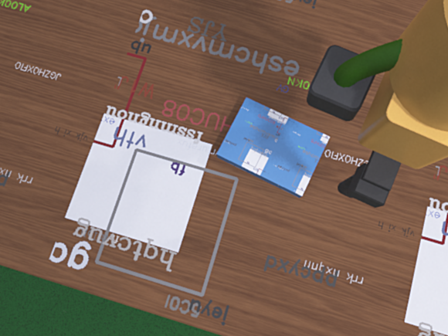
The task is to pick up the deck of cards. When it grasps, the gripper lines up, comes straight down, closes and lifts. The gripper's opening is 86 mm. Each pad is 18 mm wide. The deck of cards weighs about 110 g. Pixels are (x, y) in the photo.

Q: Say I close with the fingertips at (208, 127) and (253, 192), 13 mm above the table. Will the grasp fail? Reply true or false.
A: true
